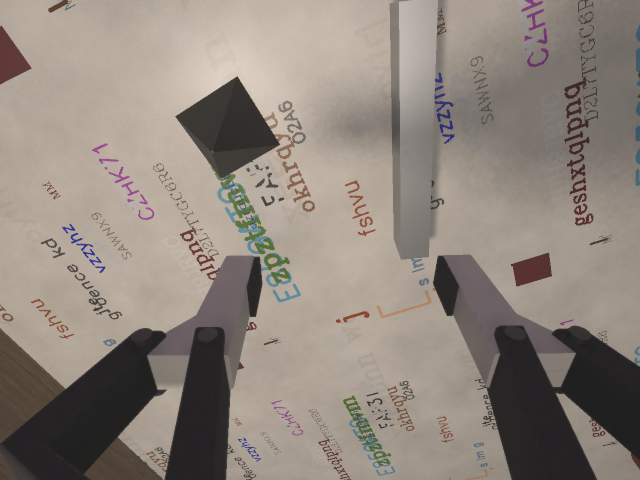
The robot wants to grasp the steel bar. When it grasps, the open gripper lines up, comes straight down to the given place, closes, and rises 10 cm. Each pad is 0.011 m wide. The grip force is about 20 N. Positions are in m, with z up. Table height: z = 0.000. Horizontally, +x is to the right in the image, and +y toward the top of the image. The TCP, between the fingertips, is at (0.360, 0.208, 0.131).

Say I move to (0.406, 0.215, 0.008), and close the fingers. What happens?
It's held firmly, and lifts cleanly.

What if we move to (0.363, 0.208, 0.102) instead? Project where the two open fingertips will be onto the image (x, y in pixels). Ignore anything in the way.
(276, 229) and (422, 228)

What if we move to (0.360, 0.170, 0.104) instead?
(275, 307) and (406, 306)
